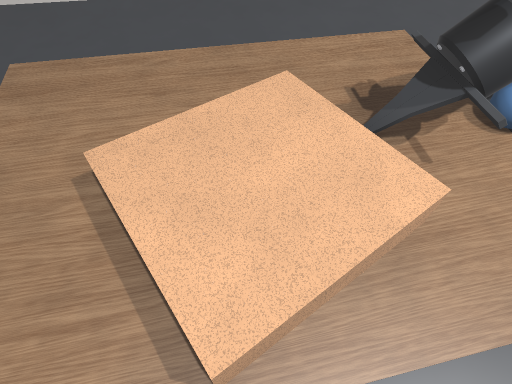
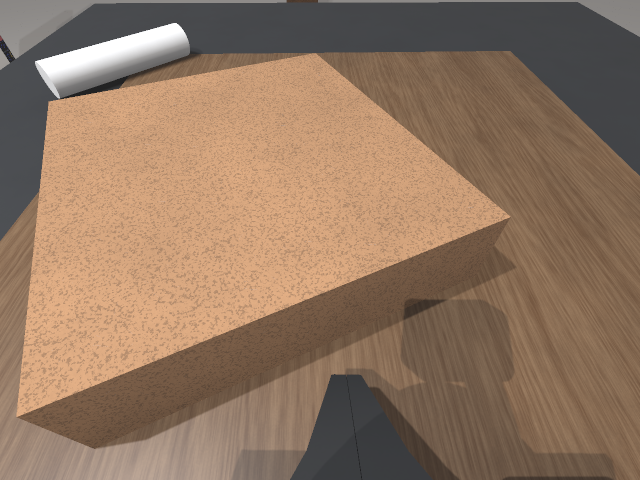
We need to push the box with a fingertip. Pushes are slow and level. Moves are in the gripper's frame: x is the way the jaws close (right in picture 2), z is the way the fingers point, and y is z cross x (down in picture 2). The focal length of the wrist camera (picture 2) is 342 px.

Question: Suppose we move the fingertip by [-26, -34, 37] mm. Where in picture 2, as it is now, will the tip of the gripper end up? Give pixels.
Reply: [288, 272]

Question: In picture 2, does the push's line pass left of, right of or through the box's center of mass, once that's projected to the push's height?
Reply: Through it

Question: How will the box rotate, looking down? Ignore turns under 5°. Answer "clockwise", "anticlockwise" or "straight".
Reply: straight

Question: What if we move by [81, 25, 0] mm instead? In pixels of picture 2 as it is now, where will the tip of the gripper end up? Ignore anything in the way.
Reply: [550, 439]

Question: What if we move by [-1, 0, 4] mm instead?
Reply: [343, 372]
